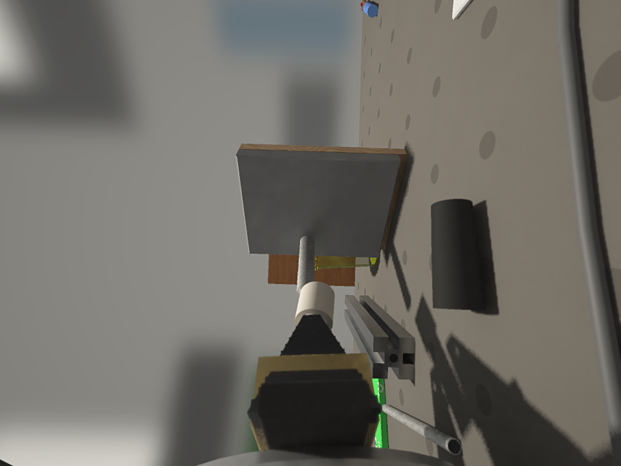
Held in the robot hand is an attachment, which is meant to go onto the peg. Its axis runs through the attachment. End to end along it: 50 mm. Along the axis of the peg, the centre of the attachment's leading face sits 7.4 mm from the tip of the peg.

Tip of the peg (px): (305, 294)
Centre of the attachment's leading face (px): (317, 294)
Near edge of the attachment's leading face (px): (318, 281)
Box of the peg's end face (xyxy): [300, 290, 310, 297]
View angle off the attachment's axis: 42 degrees
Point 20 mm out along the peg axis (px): (303, 327)
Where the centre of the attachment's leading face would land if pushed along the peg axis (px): (317, 283)
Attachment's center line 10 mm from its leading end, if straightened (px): (317, 311)
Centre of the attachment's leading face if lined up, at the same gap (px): (304, 305)
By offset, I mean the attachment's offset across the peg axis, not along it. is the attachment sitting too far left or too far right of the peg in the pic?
too far right
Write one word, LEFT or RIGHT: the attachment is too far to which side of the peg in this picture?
RIGHT
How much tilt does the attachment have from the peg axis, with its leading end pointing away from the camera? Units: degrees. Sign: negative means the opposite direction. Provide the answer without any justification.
+7
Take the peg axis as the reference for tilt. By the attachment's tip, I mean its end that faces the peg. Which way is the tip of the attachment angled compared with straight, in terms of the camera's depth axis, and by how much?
Away from the camera, 7°
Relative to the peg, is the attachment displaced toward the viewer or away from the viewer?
Toward the viewer
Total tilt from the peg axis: 9 degrees
